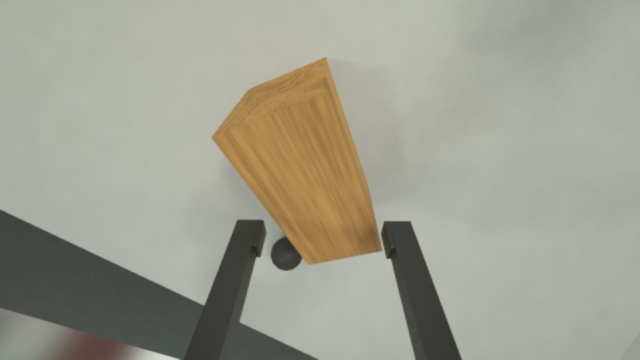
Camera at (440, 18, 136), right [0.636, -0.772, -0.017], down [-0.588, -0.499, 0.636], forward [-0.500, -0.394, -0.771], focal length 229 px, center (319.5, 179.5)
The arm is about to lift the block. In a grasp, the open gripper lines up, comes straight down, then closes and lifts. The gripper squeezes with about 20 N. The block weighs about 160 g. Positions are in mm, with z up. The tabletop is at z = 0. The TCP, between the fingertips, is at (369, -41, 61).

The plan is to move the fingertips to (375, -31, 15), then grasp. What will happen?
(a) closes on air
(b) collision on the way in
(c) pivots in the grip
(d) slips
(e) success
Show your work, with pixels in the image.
Open fingertips: (271, 157) and (364, 157)
Their height above the table: 15 mm
Way in: clear.
The fingers overlap it by 42 mm from their tips.
Width at the pads: 53 mm
Once gripped, the pads press on it about 20° from head-on.
Weight: about 160 g
Center of mass: (316, 170), 2 mm horizontally from the middle of where it's gripped
The pads can hold that.
Answer: e
